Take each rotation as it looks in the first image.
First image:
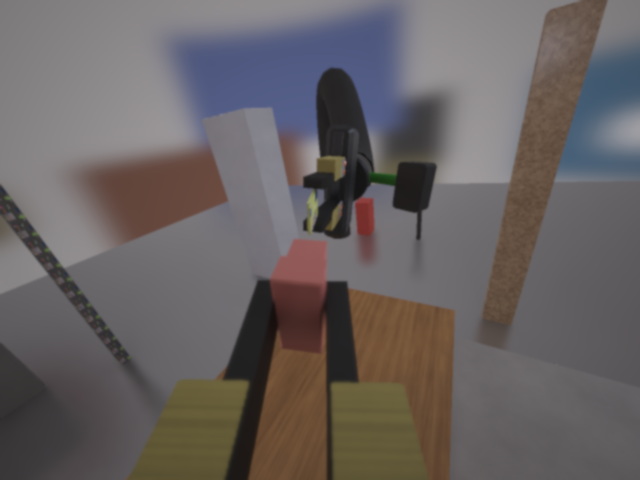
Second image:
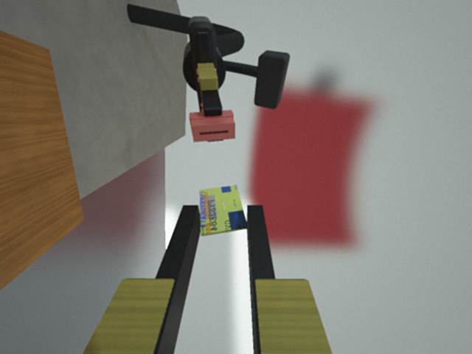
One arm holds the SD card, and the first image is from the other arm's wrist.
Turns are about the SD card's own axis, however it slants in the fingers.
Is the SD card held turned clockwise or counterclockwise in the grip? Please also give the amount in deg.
counterclockwise, 1°
